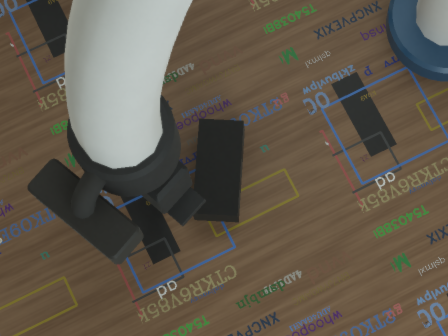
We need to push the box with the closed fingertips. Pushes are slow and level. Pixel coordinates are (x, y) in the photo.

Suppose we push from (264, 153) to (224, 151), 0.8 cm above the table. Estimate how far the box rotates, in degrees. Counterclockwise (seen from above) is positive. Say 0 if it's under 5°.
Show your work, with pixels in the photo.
In the photo, it goes mostly left.
The center of mass is at (219, 170).
The push's line passes above the center of mass.
Pushing left, above the center of mass, turns it counterclockwise.
Answer: 33
